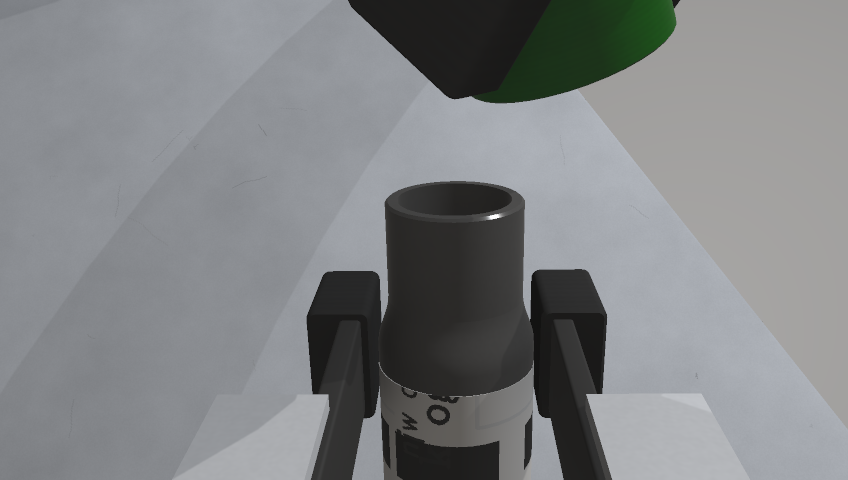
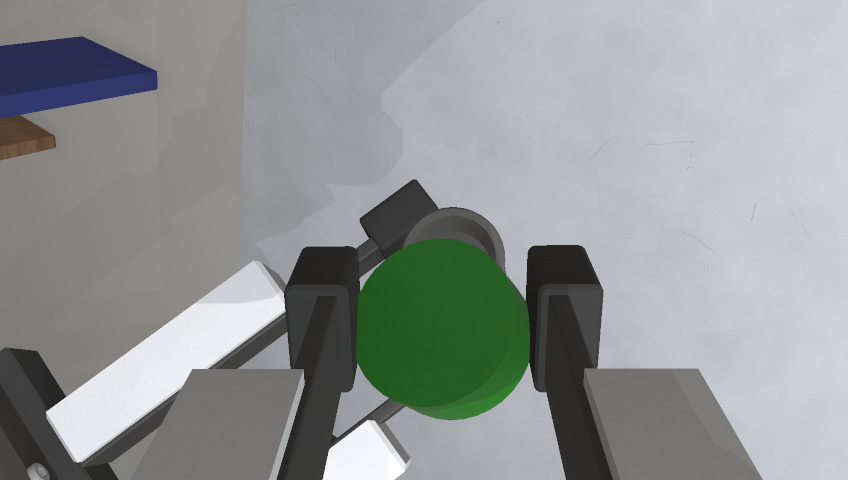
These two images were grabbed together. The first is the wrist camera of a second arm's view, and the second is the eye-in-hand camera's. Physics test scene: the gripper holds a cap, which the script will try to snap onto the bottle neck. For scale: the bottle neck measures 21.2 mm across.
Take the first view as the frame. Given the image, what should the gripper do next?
Tilt the cap's back end 19 degrees to the right and 11 degrees further from the camera, pivoting on its leading end. Move the cap 0.0153 m to the left and 0.0099 m further from the camera. Then push it straight on.
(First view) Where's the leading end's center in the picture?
(567, 54)
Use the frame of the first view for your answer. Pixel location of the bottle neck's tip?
(454, 198)
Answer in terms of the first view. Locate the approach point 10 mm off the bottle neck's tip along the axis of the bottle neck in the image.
(453, 132)
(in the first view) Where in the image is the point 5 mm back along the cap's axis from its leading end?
(556, 17)
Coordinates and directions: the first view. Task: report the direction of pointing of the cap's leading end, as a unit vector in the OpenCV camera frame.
[0.36, 0.82, 0.44]
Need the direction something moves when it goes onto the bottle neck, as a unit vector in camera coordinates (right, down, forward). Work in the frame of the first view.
[0.02, 0.94, 0.33]
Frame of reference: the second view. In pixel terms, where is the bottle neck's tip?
(452, 257)
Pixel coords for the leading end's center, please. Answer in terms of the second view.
(455, 339)
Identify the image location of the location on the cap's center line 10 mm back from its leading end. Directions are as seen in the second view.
(435, 323)
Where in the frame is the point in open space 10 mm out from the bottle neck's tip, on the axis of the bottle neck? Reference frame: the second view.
(453, 247)
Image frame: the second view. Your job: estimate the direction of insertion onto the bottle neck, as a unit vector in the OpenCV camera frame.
[0.03, 0.21, 0.98]
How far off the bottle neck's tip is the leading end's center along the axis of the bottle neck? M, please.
0.0221 m
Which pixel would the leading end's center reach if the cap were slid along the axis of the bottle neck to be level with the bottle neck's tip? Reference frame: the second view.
(453, 348)
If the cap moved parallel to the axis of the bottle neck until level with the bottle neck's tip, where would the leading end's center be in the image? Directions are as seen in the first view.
(561, 219)
